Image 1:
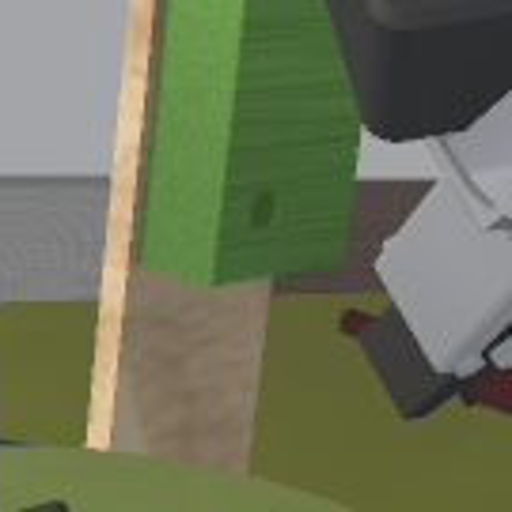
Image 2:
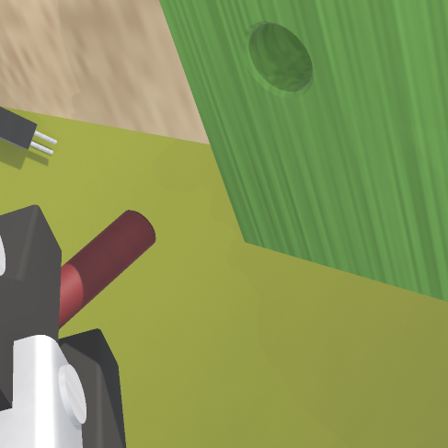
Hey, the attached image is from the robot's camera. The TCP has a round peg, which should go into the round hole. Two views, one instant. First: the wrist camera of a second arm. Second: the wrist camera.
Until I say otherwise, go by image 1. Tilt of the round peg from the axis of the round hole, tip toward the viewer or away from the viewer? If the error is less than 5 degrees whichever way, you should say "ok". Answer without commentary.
ok
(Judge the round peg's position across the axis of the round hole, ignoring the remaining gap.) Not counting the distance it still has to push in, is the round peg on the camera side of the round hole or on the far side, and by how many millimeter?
On the far side, 23.9 mm.
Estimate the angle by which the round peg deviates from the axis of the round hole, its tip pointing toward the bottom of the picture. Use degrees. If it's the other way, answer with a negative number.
0
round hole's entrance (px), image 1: (265, 210)
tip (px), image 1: (346, 320)
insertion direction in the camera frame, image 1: [-0.67, -0.29, 0.68]
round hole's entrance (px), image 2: (276, 61)
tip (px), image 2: (141, 225)
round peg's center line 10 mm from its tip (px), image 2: (79, 281)
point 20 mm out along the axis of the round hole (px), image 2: (112, 202)
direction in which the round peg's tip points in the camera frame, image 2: [0.70, -0.62, 0.34]
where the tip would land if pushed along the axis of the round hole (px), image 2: (177, 193)
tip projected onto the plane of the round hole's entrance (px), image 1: (319, 311)
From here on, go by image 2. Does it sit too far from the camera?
Yes.
